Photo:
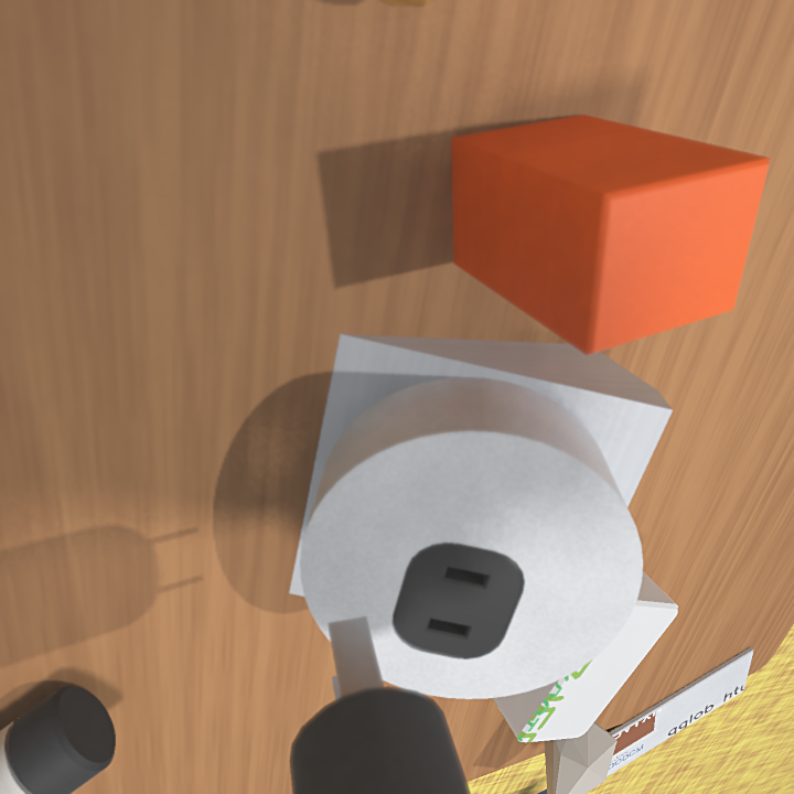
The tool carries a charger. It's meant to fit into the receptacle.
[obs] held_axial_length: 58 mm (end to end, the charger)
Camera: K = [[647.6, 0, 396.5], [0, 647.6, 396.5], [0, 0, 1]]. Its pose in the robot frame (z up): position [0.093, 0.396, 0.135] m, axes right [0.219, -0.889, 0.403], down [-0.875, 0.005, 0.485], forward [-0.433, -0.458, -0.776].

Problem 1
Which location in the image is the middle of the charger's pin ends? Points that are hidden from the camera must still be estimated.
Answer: [348, 648]
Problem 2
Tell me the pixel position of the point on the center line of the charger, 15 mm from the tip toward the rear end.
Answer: [365, 727]
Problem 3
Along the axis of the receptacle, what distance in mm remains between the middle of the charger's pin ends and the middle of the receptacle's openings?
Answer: 11.4 mm
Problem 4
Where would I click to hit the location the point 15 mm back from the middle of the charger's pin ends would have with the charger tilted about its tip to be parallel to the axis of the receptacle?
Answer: [336, 728]
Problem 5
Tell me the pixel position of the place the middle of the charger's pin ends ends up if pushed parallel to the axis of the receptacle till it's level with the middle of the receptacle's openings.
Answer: [355, 600]
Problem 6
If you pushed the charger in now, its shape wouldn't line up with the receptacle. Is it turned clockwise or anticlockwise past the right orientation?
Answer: It's turned anticlockwise past it.
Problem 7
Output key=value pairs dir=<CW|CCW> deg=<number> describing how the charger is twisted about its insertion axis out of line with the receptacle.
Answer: dir=CCW deg=13.0
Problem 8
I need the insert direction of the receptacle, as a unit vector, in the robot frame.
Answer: [0.00, -0.46, -0.89]
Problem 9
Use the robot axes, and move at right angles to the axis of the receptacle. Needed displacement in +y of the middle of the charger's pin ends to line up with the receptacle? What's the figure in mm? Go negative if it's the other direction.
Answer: -16.1
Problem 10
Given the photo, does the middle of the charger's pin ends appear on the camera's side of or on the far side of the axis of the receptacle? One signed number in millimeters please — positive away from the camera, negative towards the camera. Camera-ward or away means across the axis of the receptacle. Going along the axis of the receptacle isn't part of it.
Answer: 0.8
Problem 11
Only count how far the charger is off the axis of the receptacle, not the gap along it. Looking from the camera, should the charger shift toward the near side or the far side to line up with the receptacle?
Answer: Near side
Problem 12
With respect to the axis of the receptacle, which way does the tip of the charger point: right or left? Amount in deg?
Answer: 16.2 degrees left
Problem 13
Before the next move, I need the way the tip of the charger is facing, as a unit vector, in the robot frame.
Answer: [-0.03, -0.20, -0.98]
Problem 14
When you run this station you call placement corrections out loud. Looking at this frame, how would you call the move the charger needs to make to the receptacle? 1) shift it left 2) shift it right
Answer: 2
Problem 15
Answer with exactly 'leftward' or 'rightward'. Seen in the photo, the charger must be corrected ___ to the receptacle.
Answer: rightward
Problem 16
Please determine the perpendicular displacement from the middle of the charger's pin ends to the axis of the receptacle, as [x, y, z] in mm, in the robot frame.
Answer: [4.2, -16.1, 8.3]
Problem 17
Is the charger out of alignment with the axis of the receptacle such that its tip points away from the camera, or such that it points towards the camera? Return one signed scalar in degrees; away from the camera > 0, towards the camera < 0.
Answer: -1.3
